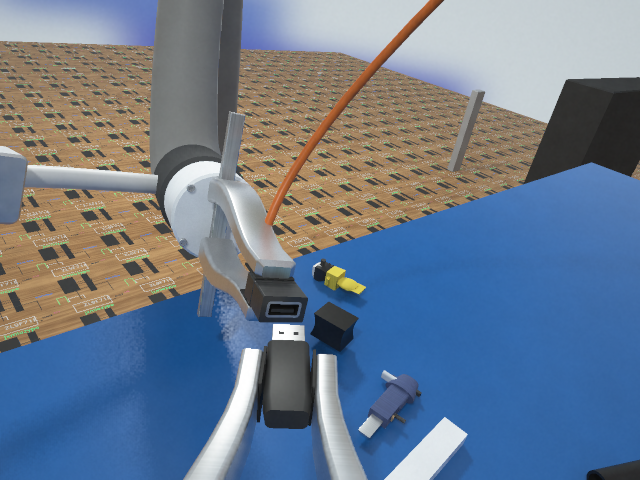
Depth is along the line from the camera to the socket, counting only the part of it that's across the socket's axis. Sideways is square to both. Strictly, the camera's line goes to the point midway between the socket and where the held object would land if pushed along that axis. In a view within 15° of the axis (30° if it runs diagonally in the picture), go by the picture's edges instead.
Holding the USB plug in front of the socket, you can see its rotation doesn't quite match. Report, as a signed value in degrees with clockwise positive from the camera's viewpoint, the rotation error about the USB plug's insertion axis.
-8.9 degrees
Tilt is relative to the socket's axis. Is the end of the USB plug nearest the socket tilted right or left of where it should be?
right
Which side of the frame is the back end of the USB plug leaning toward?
Left
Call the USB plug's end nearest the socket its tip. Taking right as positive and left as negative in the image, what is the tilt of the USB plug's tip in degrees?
18.2°
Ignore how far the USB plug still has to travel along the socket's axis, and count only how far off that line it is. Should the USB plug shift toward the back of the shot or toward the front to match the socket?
Toward the front
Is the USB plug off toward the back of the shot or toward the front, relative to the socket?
Toward the back
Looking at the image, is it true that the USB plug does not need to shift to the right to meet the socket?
No
